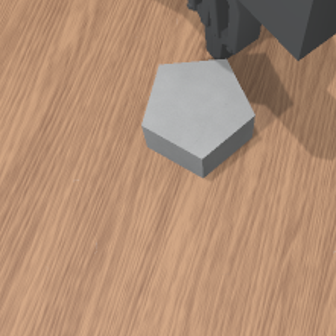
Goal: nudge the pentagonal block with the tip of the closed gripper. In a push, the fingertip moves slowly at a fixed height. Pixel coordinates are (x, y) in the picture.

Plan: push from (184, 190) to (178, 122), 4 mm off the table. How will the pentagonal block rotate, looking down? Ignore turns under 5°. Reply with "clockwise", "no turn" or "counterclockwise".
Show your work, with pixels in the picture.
In the picture, it goes mostly up.
The center of mass is at (197, 115). Projected to the push's height, it's at (198, 124).
The push's line passes left of the center of mass.
Pushing up, left of the center of mass, turns it clockwise.
Answer: clockwise
